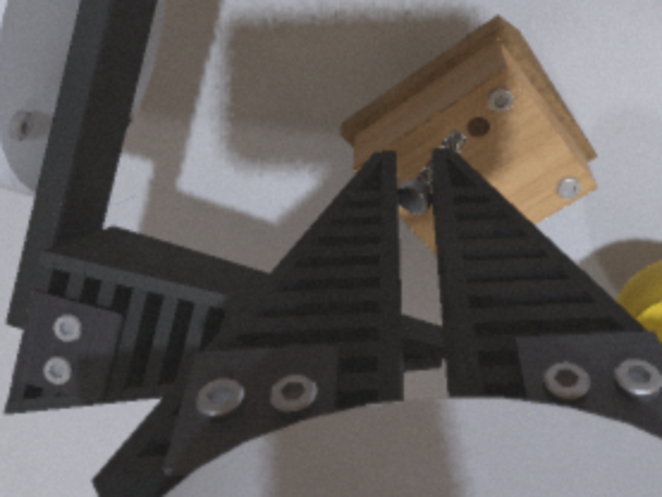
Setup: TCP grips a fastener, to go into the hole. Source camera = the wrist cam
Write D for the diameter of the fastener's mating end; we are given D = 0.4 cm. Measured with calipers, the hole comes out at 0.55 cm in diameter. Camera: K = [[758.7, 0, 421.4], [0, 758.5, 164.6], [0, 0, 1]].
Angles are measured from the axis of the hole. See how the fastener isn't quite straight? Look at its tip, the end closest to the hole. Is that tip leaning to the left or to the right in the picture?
Right

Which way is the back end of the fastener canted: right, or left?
It's canted left.

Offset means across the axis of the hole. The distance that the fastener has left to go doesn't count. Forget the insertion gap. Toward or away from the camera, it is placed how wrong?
Too much toward the camera

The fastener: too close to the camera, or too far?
Too close

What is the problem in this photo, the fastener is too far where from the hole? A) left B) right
A
